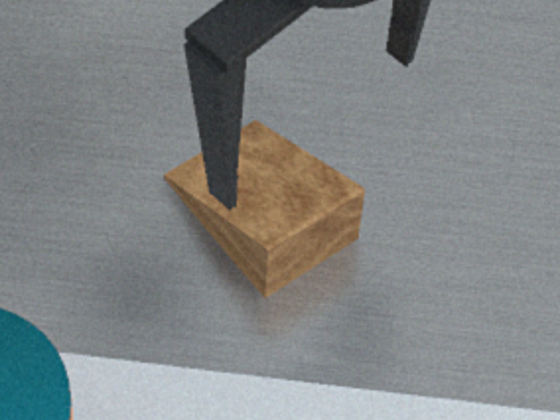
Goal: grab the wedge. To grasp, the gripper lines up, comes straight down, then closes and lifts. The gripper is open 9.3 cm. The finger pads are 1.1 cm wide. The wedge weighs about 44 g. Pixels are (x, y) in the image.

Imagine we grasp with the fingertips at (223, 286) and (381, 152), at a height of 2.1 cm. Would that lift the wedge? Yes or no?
Yes
